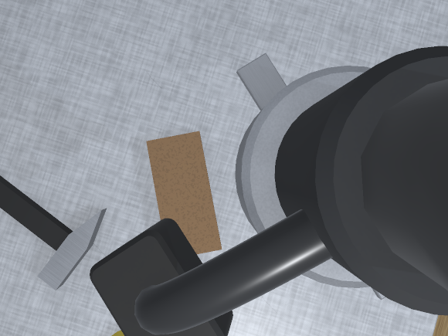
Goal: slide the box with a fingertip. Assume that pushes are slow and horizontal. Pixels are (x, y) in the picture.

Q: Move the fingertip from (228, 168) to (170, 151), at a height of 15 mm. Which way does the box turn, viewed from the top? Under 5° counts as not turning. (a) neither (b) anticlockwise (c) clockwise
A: b

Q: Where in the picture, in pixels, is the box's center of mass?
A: (184, 194)
